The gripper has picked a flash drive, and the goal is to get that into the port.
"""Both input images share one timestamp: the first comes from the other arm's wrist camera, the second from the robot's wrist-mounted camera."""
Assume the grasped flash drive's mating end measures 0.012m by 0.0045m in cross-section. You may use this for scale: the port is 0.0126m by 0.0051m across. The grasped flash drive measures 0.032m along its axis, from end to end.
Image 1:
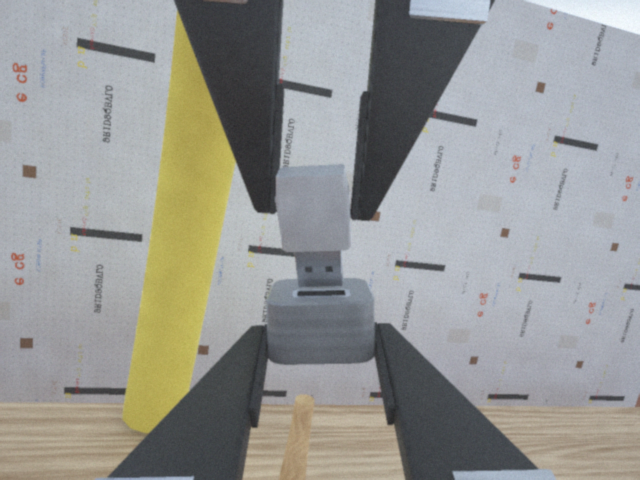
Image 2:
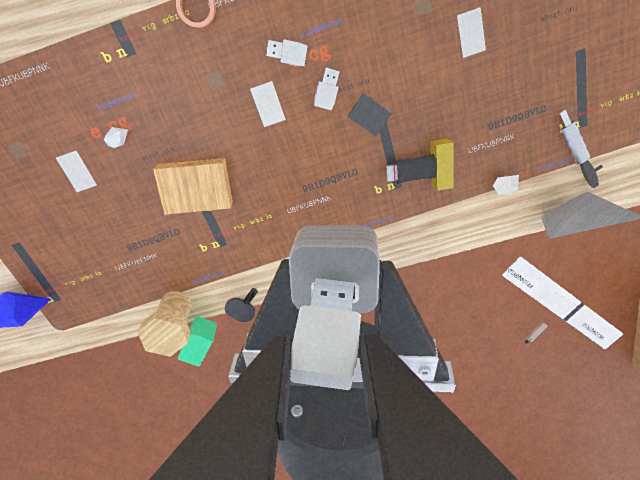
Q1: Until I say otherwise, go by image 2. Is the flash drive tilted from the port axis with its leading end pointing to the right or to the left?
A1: right

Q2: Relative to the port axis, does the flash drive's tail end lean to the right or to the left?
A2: left

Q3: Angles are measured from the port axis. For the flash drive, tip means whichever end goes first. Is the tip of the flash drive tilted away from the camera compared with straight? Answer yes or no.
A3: no

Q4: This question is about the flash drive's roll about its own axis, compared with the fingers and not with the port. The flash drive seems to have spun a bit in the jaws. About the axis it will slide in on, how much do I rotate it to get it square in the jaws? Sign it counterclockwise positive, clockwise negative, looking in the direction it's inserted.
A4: 3°

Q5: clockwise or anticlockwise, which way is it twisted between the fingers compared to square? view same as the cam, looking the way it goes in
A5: clockwise

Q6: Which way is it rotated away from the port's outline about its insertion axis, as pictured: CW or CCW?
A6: CW

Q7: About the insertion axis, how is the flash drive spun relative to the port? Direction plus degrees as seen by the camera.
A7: CW 5°

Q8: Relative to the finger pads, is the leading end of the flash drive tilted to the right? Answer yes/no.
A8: yes

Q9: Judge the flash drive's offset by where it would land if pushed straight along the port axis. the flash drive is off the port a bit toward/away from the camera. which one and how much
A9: toward, 3.9 mm
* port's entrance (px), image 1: (321, 293)
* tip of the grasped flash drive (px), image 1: (321, 282)
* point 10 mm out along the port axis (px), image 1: (320, 255)
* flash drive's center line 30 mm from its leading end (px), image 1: (311, 177)
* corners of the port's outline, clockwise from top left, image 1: (297, 290), (344, 290), (346, 295), (296, 296)
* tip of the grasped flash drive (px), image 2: (334, 284)
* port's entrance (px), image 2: (335, 292)
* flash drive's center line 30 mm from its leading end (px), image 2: (321, 373)
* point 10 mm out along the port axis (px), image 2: (333, 310)
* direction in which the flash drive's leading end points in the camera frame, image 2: [0.13, -0.70, 0.70]
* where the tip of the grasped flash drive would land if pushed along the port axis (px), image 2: (334, 281)
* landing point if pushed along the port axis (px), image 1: (321, 289)

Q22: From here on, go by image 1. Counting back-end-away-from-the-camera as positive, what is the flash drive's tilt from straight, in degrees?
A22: -20 degrees

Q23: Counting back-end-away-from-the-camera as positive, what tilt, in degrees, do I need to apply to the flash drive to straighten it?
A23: 20 degrees
